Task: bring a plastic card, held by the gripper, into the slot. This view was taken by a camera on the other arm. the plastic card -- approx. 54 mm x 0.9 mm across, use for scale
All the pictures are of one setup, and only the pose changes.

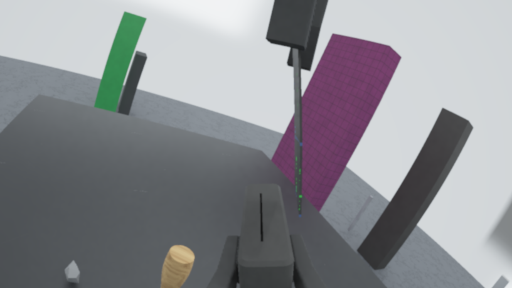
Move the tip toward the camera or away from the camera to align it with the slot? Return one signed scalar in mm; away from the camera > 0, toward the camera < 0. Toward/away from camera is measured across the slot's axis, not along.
11

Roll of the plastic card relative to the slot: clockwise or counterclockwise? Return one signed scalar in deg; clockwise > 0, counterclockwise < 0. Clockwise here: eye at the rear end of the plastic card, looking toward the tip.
5

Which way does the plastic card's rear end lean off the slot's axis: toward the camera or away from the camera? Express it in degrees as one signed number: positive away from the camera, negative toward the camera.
8
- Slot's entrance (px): [261, 213]
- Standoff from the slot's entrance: 14 mm

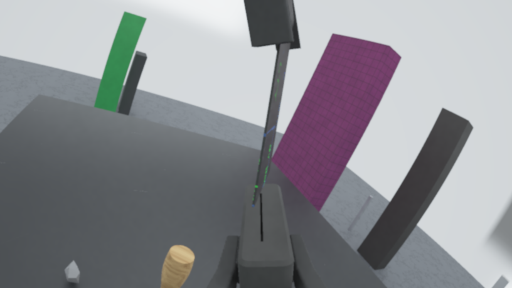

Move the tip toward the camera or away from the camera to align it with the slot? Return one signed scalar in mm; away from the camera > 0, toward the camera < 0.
10

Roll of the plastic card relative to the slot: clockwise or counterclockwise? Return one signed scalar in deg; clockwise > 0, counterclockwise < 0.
9

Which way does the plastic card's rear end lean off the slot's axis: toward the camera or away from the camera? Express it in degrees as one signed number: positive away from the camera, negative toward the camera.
4
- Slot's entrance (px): [261, 213]
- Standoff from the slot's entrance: 20 mm

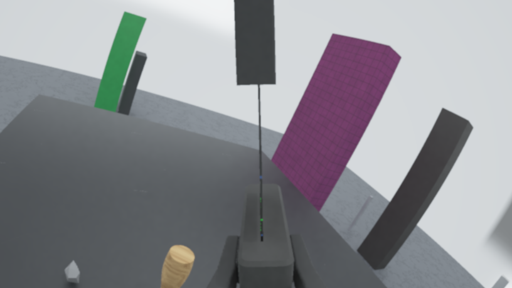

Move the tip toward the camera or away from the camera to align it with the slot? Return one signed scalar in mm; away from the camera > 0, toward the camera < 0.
0

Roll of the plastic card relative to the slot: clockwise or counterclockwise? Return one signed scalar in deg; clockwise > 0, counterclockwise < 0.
0

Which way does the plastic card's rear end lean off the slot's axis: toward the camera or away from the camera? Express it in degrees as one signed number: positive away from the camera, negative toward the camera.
0
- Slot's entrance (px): [261, 213]
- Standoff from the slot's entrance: 3 mm

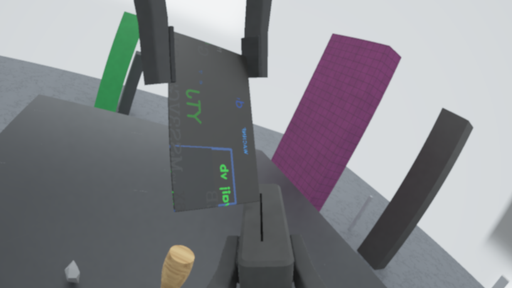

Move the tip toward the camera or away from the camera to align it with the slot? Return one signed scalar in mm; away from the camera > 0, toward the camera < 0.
11

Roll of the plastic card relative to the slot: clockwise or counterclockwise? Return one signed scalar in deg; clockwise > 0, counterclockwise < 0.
41

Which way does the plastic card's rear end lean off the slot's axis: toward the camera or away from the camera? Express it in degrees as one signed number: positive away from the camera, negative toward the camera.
23
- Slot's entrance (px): [261, 213]
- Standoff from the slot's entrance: 11 mm

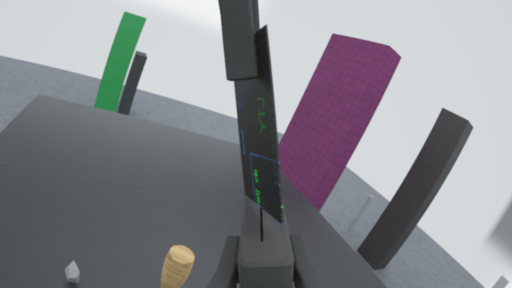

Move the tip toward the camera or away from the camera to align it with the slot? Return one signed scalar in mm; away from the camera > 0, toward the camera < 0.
0

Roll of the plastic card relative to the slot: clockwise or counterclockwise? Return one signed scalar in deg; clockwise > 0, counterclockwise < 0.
-21

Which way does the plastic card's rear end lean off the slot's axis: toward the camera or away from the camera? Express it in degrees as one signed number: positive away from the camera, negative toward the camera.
7
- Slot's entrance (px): [261, 213]
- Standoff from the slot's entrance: 4 mm

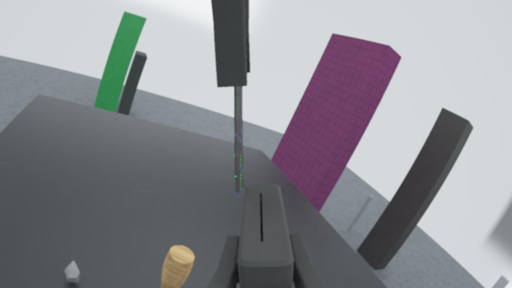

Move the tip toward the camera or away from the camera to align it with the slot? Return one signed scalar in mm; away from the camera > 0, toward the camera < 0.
-12

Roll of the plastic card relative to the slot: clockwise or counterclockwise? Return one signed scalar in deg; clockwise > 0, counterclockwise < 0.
0

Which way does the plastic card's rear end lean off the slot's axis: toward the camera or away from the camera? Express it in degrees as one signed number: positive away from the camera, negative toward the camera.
19
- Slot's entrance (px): [261, 213]
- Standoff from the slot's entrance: 9 mm

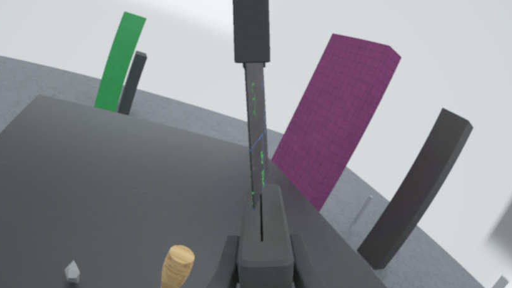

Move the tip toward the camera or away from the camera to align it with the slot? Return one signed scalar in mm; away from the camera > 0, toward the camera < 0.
-8

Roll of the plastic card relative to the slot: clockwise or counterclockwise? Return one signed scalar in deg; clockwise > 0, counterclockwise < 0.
9

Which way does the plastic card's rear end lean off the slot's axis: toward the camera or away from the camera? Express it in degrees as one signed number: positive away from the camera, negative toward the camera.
1
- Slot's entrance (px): [261, 213]
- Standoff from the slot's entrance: 11 mm

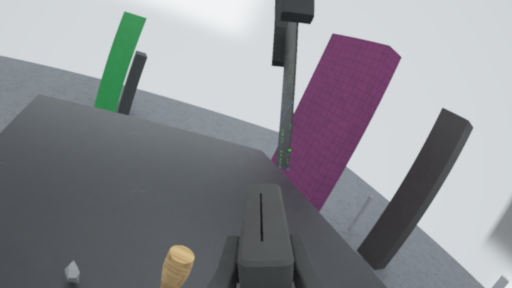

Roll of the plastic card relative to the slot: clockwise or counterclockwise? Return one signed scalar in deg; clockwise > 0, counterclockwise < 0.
0

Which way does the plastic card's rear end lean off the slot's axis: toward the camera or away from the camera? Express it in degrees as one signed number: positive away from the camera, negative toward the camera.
17
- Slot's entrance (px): [261, 213]
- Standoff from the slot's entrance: 25 mm
